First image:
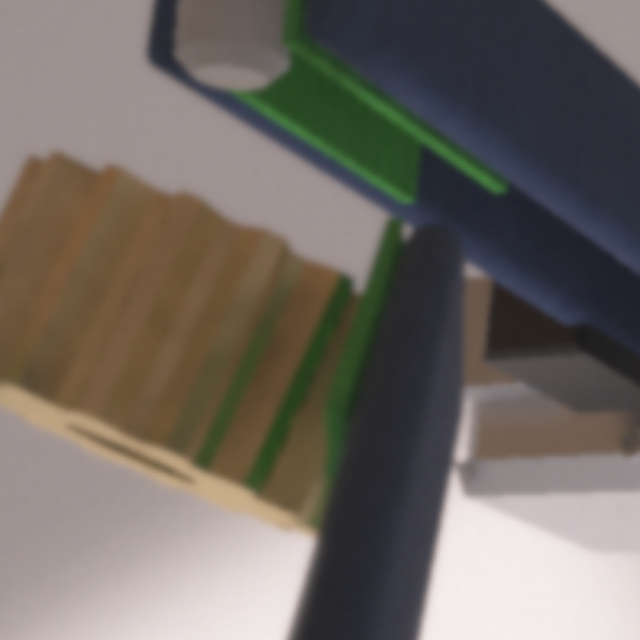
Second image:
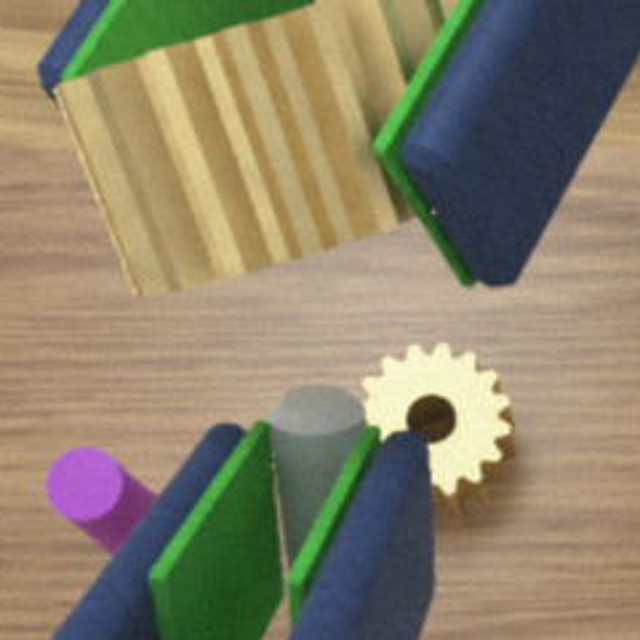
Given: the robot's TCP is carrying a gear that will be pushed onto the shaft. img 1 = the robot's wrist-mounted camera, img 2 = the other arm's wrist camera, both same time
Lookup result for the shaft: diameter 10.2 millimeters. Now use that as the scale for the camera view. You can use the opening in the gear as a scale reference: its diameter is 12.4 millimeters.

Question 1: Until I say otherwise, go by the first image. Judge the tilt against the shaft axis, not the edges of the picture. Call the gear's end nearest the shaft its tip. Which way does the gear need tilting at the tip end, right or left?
Left
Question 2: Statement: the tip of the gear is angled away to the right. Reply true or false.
true
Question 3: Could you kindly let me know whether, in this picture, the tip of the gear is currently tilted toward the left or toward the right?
The tip is tilted toward the right.
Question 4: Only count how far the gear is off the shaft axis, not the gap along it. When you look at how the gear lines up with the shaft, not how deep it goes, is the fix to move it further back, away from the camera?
Yes
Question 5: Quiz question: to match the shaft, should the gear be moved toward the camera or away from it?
Away from it
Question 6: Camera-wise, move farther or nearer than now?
Farther
